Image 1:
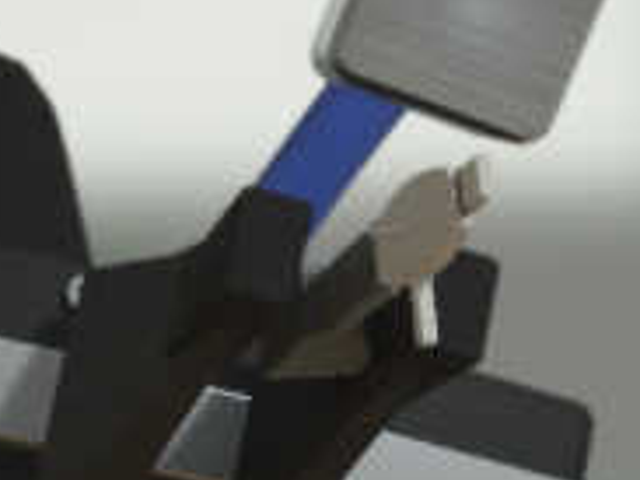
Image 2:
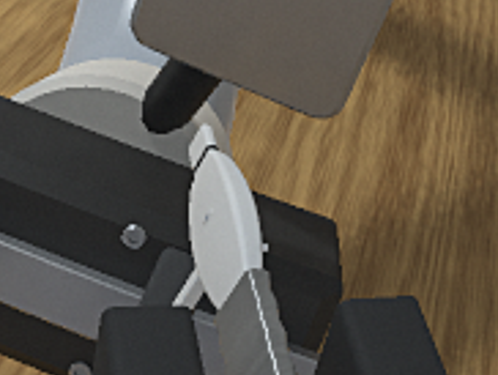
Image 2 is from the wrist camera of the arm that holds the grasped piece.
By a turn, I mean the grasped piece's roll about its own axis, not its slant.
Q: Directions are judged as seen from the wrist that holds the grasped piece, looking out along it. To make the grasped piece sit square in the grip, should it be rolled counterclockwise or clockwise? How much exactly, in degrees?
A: 17.3° counterclockwise
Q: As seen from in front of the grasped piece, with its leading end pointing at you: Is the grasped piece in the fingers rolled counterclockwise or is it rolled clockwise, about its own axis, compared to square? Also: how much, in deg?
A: 17.3° counterclockwise
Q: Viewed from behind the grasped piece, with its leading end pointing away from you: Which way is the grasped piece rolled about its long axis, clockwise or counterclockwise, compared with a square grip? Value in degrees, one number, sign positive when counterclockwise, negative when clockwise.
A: -17.3
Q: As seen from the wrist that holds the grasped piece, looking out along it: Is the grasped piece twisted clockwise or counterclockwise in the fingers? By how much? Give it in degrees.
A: 17.3° clockwise
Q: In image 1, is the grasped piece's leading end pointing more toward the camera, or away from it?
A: toward
